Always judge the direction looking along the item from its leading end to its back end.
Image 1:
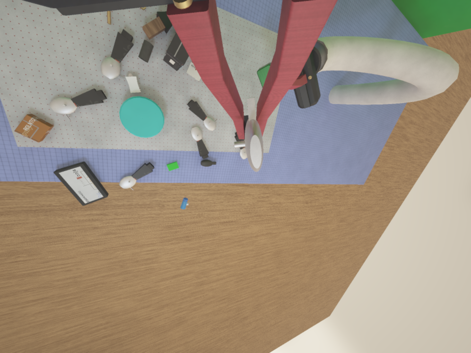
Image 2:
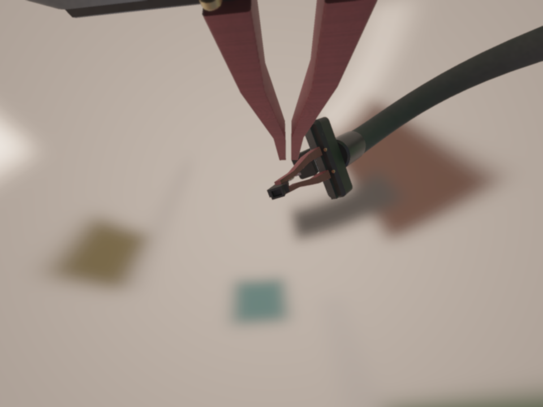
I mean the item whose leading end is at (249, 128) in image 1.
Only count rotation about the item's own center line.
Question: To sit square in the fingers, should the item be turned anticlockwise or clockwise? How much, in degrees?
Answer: anticlockwise, 4°
